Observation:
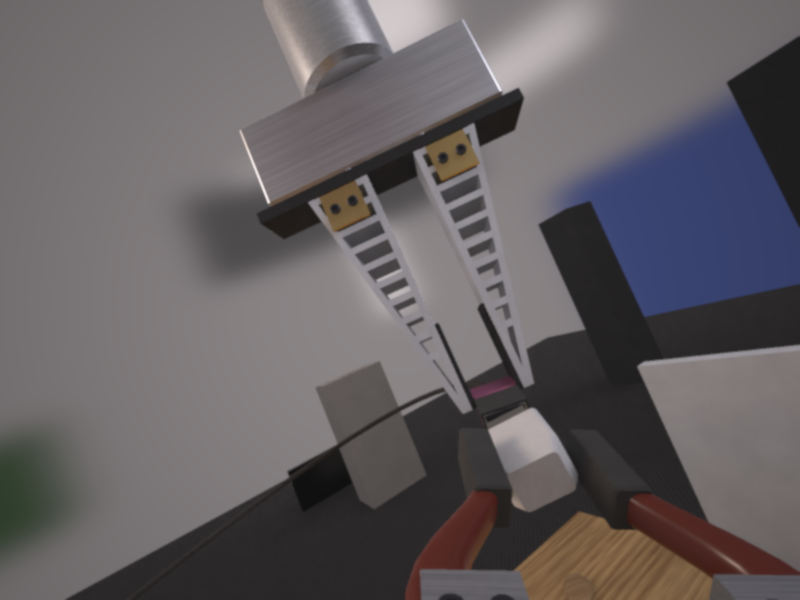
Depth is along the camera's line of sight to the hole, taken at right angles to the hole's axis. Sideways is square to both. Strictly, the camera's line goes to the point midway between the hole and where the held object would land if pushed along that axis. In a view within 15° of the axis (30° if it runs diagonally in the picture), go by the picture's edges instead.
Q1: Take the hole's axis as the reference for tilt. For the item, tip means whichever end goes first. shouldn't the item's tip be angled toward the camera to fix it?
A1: yes
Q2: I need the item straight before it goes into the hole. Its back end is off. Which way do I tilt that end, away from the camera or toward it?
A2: Away from the camera.
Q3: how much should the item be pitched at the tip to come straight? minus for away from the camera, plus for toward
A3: +7°
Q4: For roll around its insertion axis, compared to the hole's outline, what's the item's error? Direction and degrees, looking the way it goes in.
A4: Counterclockwise 9°
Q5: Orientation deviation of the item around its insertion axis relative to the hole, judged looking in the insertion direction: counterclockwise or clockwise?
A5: counterclockwise
